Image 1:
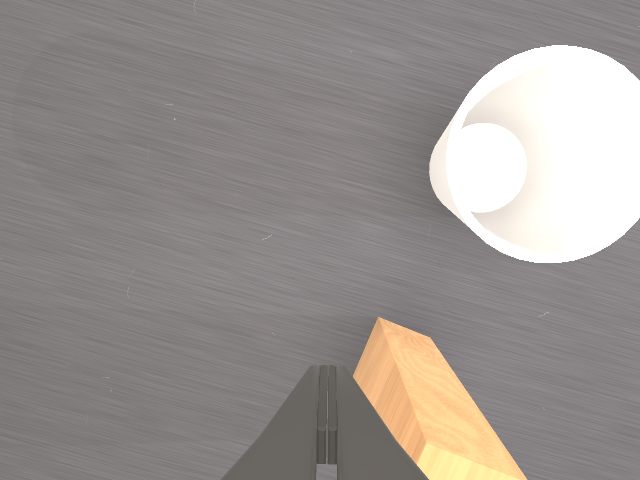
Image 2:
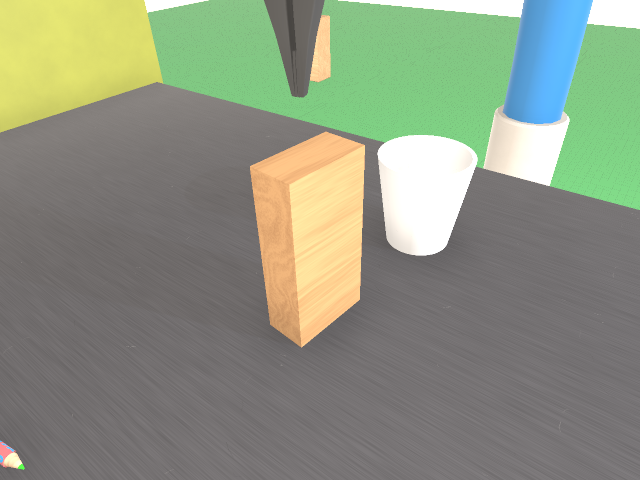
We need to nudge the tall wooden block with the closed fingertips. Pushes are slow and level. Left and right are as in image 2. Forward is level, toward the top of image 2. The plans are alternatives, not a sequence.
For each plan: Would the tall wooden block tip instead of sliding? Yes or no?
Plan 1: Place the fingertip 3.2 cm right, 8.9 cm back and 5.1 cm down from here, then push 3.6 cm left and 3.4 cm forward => Yes
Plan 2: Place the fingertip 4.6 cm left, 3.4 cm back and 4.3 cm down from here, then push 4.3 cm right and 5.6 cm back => Yes
